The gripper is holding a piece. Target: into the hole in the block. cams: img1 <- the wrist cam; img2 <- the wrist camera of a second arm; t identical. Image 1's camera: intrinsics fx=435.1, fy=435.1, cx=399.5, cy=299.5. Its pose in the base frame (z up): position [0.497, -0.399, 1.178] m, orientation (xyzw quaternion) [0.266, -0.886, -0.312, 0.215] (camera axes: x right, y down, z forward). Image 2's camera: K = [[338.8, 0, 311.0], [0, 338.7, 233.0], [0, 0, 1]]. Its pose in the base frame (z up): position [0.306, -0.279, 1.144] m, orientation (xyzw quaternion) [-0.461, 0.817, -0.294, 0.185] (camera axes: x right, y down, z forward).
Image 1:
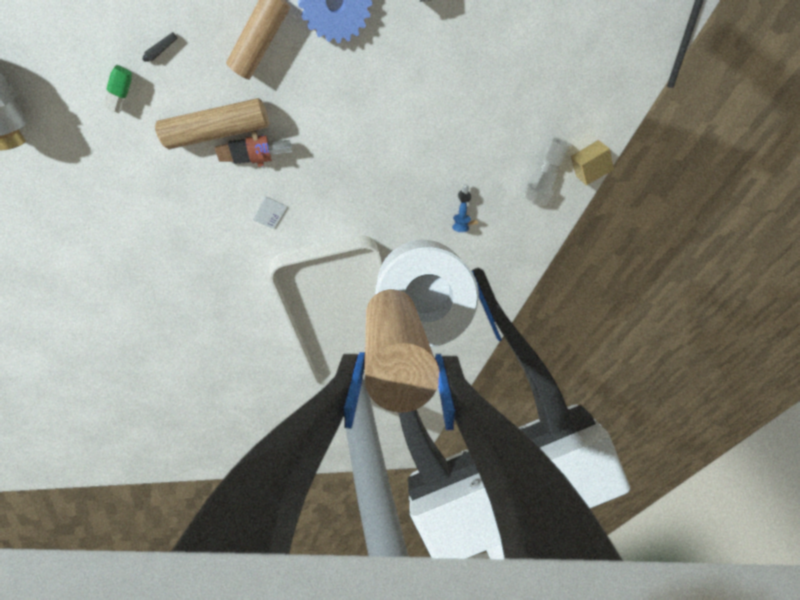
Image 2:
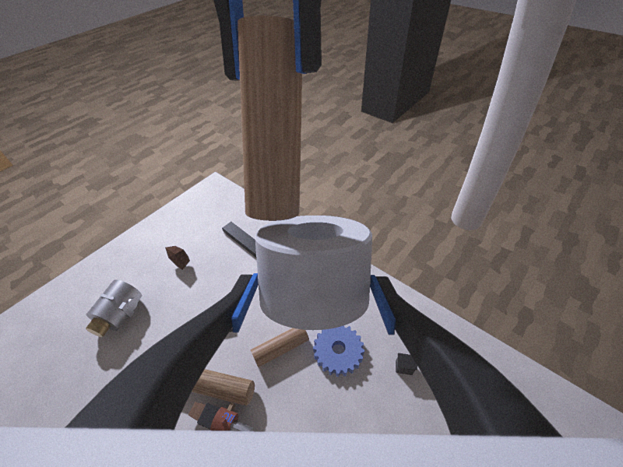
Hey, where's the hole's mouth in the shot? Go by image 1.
[428, 298]
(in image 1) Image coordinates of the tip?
[391, 313]
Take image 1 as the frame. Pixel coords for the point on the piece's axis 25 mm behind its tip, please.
[394, 332]
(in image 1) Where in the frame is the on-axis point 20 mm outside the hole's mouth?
[432, 310]
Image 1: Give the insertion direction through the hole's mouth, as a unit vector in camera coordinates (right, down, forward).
[-0.02, -0.25, 0.97]
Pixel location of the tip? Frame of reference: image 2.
[272, 212]
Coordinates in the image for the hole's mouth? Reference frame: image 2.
[315, 230]
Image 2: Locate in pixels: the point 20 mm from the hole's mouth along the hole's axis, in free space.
[315, 179]
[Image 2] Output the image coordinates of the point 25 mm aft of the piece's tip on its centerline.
[271, 147]
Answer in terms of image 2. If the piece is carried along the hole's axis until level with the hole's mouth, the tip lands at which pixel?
[273, 228]
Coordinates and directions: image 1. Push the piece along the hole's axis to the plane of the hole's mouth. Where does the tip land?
[391, 309]
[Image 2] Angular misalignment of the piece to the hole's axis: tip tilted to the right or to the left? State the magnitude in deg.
2 degrees left
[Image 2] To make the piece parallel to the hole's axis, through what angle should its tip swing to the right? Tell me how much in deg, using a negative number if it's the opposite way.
2
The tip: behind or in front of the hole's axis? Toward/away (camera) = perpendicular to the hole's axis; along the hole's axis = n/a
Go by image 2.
behind
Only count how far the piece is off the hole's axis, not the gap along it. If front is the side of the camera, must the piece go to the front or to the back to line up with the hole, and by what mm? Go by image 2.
To the front, 3.7 mm.
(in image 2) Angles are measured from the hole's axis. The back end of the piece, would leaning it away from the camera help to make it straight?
Yes
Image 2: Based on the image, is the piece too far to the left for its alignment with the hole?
Yes
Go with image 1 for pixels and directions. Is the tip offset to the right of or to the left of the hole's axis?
left
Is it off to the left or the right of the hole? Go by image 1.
left
